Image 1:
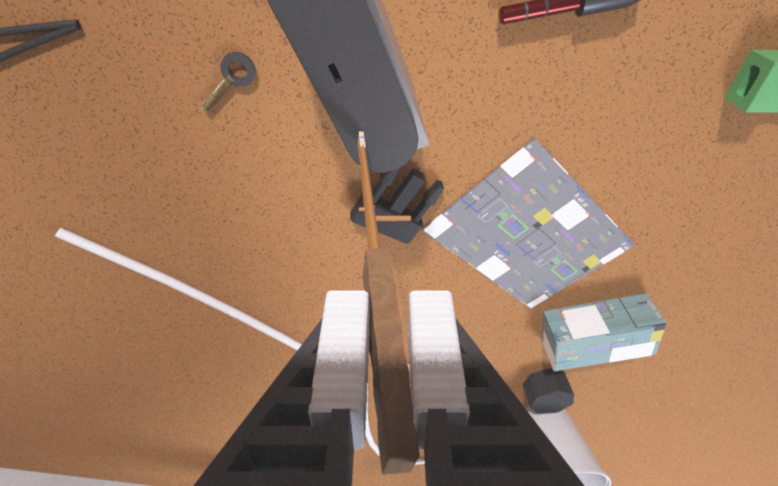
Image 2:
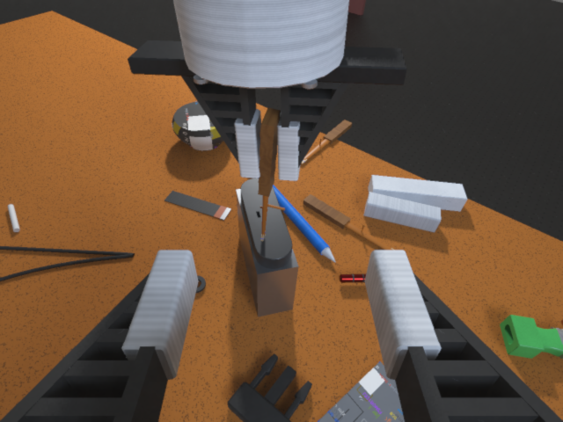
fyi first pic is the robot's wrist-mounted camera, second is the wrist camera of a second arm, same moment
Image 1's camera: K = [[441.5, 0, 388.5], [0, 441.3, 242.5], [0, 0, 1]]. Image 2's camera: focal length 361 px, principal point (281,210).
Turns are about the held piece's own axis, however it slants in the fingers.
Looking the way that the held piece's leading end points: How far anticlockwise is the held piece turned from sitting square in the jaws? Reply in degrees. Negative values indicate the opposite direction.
-7
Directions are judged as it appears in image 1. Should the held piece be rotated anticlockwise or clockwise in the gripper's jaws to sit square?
Anticlockwise
